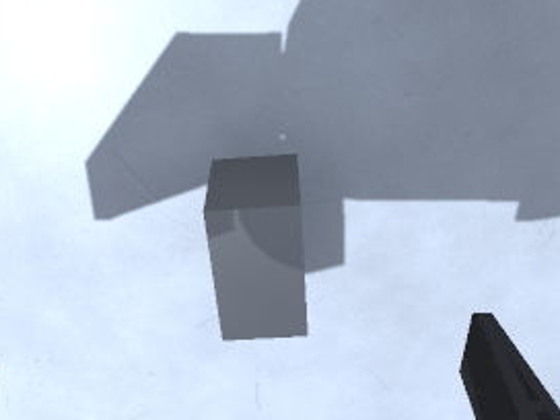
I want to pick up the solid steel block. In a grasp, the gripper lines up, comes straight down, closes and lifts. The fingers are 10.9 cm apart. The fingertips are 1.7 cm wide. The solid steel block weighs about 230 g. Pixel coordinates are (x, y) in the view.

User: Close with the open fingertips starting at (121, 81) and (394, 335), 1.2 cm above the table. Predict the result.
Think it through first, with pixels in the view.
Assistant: Way in: clear.
The fingers overlap it by 1.8 cm from their tips.
Width at the pads: 3.4 cm
Once gripped, the pads press on it about 10° from head-on.
Weight: about 230 g
Center of mass: (259, 247), 0.8 cm horizontally from the middle of where it's gripped
The pads can hold that.
Answer: It's held firmly, and lifts cleanly.
